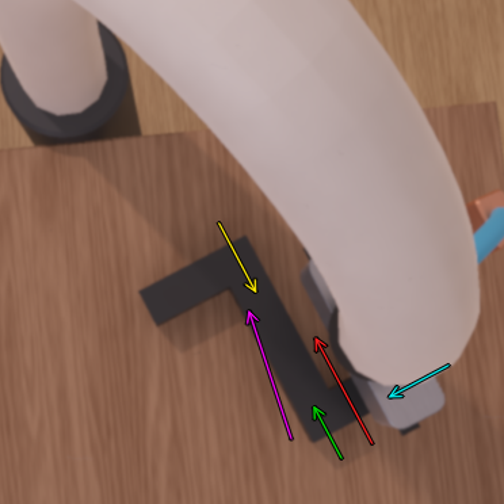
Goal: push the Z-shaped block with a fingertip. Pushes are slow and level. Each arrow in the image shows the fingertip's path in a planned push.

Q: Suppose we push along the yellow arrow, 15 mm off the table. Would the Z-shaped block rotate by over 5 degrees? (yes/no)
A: no
